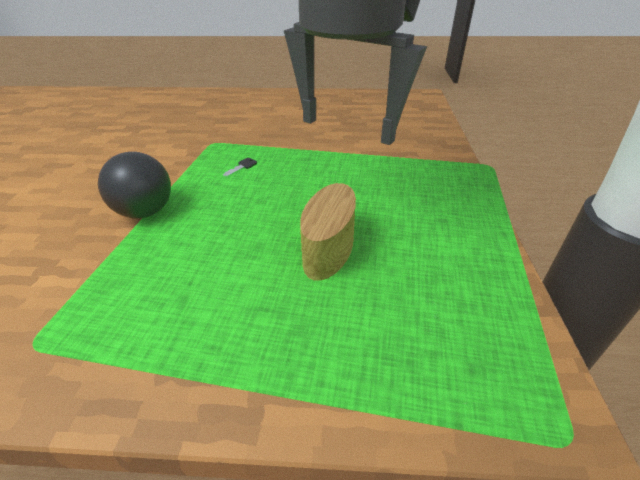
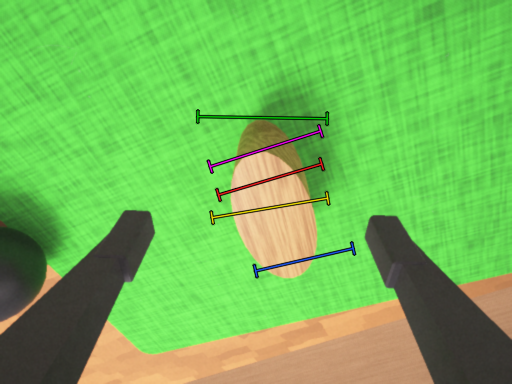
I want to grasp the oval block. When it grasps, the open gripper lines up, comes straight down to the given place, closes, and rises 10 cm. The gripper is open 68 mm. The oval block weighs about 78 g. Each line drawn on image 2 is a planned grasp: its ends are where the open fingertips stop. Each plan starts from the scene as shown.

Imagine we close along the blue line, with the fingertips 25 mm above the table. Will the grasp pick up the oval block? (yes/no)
no

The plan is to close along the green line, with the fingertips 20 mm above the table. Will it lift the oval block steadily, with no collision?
No
